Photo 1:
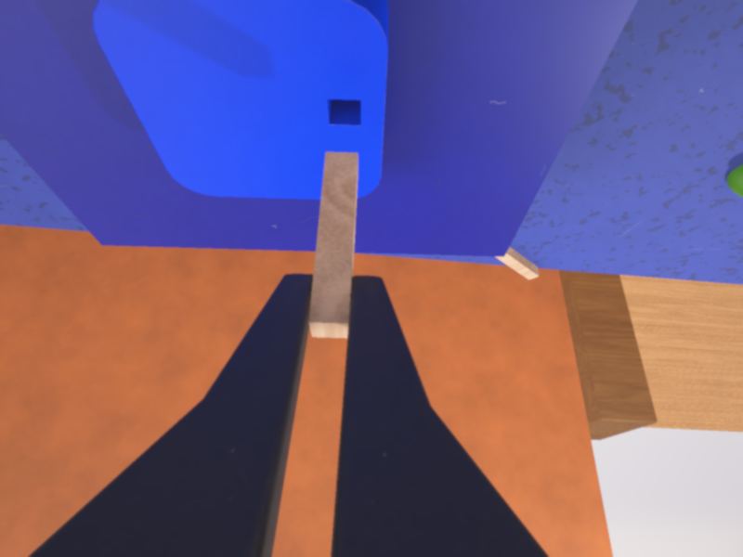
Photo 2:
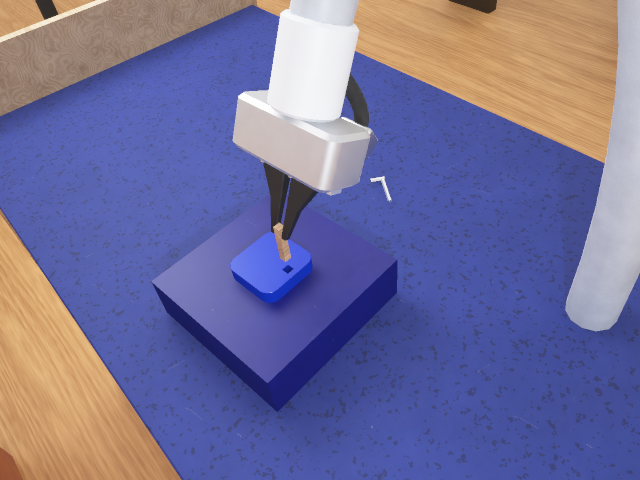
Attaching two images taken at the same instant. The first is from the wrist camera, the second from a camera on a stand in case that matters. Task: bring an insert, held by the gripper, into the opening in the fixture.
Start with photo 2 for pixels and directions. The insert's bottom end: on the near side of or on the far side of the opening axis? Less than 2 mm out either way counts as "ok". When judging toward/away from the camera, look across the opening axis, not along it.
ok

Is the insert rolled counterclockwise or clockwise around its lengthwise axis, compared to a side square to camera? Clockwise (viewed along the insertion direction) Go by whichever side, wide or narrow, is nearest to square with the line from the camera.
Counterclockwise
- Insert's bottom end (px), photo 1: [342, 163]
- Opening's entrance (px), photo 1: [344, 113]
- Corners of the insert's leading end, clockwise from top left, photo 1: [325, 151], [357, 152], [358, 174], [327, 173]
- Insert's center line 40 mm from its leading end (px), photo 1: [331, 315]
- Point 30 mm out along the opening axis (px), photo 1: [338, 206]
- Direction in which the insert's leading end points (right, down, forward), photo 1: [0.03, -0.88, 0.48]
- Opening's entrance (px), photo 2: [287, 269]
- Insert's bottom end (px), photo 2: [285, 258]
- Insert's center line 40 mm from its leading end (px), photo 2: [279, 229]
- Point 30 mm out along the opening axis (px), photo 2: [283, 248]
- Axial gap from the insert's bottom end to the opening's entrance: 0.0170 m
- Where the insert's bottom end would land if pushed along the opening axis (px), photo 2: [288, 269]
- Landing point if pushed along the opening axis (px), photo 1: [345, 113]
